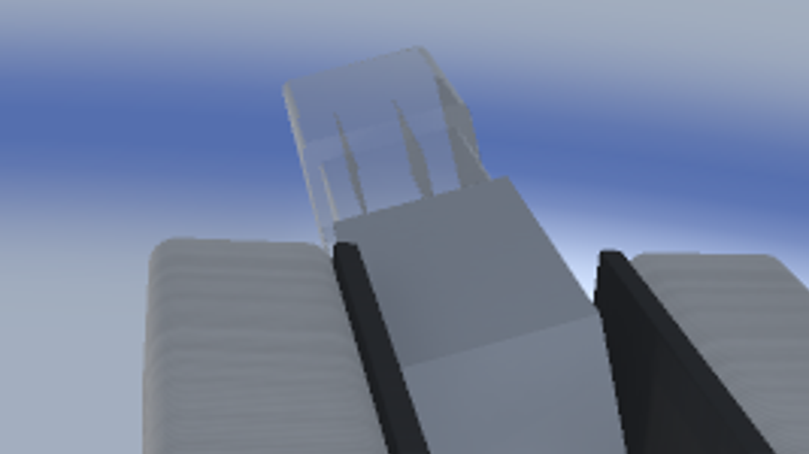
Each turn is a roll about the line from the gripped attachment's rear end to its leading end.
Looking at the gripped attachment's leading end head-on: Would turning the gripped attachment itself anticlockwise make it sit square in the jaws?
Yes
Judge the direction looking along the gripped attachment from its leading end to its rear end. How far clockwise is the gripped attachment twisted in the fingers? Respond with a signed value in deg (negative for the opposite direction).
18
